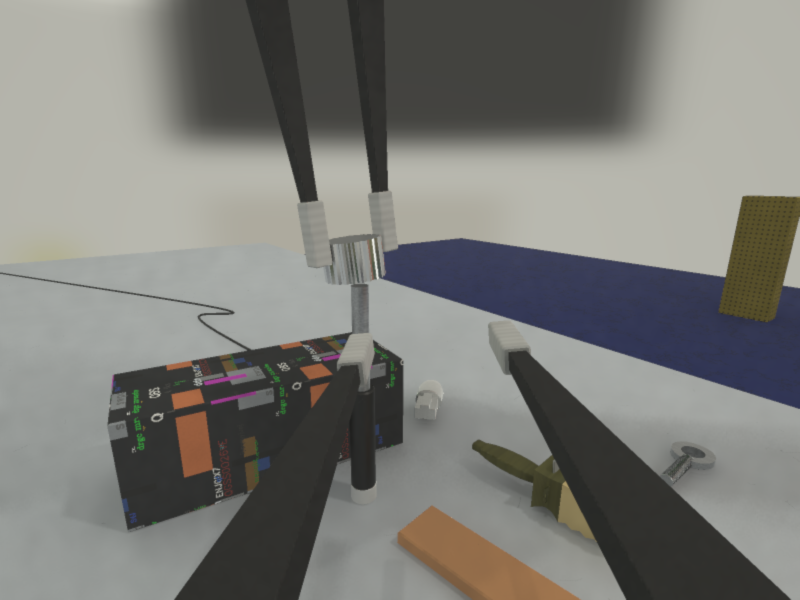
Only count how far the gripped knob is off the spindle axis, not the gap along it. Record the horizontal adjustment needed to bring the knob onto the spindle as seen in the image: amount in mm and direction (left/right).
1.4 mm right
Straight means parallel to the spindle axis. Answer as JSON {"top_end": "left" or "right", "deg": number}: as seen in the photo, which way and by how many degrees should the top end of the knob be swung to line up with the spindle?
{"top_end": "right", "deg": 7}
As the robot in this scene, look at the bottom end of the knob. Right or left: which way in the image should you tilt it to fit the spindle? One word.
left
